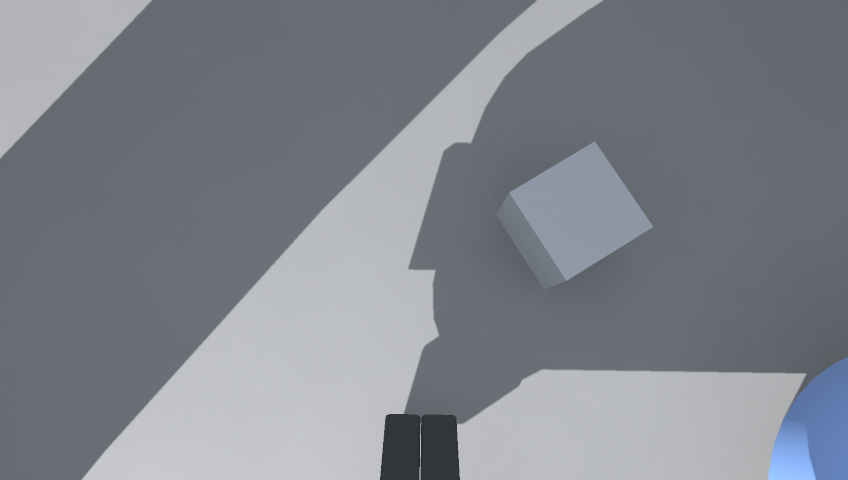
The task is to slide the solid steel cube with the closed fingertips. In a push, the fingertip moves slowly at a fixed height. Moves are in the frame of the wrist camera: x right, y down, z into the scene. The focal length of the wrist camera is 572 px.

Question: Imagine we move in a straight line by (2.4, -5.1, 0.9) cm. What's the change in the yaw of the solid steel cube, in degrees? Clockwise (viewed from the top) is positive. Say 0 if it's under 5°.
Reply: 31

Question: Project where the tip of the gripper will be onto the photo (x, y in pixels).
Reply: (518, 216)

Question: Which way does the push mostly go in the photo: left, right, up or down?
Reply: up

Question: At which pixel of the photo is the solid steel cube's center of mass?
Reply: (567, 220)
